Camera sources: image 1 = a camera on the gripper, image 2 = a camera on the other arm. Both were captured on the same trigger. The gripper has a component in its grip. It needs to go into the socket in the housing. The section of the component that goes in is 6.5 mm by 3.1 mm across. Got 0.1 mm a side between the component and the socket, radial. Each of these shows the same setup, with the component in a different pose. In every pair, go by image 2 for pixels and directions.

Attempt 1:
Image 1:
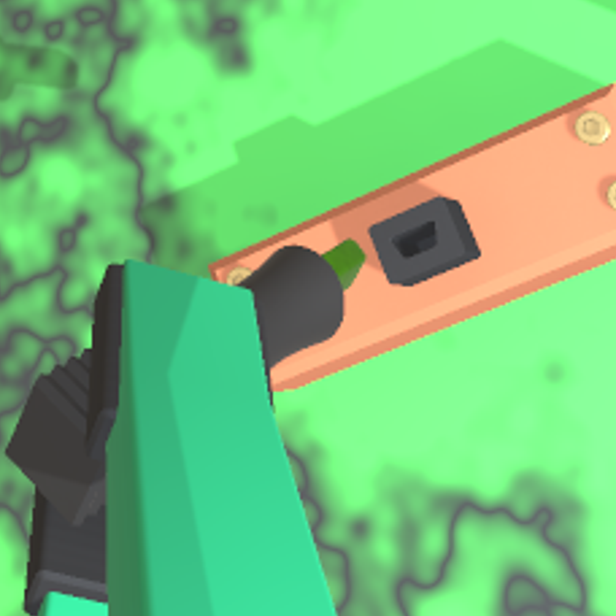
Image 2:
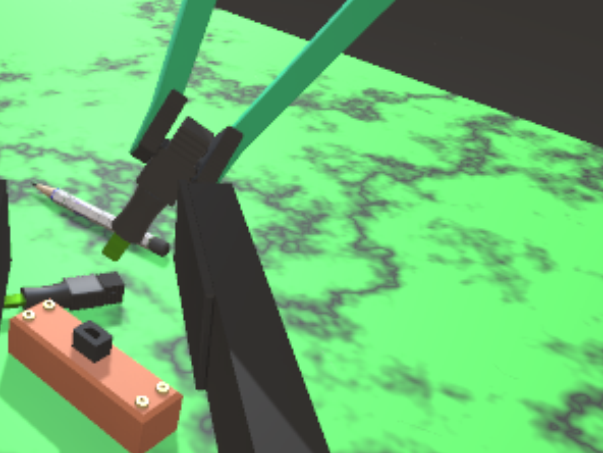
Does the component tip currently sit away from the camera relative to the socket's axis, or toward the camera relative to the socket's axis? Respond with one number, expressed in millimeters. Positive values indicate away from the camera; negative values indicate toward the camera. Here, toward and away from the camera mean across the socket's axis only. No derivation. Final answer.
4
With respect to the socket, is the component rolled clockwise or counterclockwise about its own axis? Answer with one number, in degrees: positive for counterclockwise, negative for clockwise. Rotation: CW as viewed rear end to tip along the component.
29.2
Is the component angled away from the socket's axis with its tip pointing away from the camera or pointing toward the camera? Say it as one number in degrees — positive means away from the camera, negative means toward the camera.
1.8

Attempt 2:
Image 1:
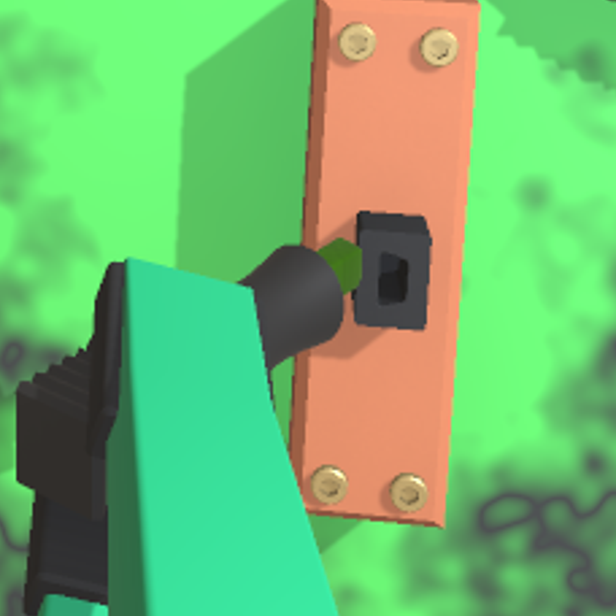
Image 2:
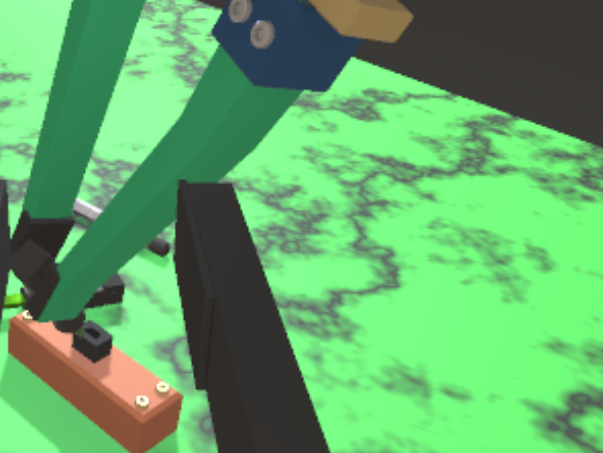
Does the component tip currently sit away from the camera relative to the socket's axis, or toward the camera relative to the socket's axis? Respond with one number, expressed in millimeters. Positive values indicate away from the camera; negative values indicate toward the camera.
-2
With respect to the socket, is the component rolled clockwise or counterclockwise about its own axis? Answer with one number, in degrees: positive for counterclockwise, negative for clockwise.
0.1
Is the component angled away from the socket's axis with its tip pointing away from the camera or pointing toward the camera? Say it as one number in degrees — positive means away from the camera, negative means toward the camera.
28.9

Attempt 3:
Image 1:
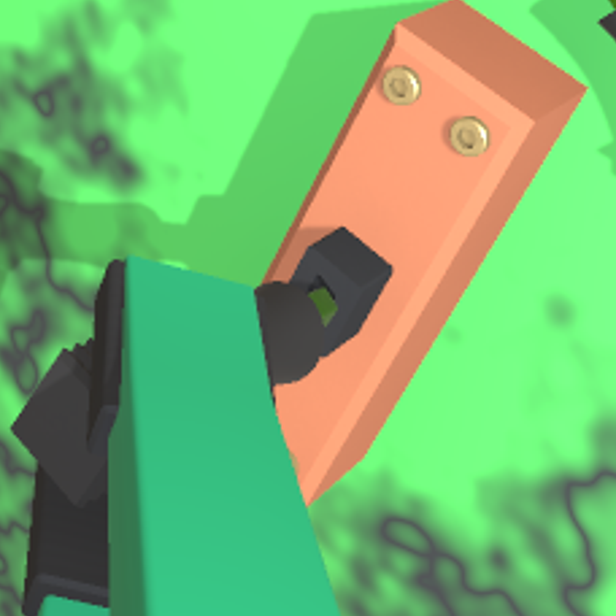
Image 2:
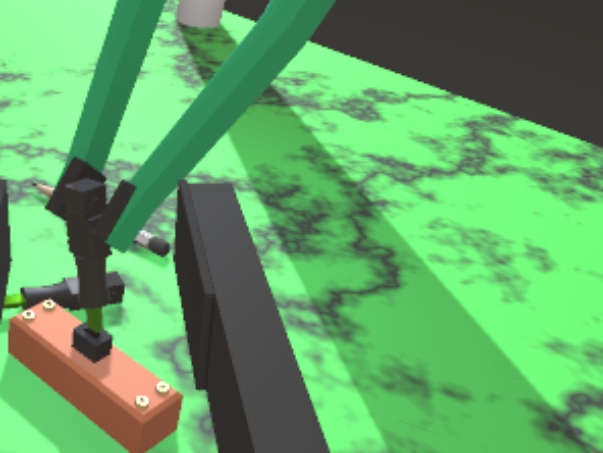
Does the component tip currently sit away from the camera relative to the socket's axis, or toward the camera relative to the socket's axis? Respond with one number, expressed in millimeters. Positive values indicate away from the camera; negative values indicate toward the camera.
1
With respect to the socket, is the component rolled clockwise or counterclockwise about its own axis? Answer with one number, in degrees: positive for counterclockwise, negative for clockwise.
-2.8
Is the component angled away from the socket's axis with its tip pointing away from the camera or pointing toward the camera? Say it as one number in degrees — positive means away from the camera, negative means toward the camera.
-8.0
